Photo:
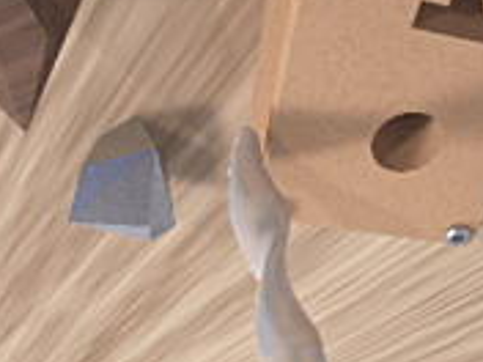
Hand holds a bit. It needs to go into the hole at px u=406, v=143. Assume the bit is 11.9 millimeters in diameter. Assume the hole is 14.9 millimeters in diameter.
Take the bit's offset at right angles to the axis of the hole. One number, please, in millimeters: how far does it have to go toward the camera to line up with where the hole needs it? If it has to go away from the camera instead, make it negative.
-5 mm
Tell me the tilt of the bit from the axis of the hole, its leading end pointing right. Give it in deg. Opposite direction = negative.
-10
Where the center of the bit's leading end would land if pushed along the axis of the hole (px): (248, 138)
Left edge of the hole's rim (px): (370, 146)
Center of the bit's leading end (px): (248, 151)
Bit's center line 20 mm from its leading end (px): (265, 231)
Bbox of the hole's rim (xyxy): [370, 112, 443, 172]
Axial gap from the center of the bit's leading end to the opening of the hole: 0.003 m
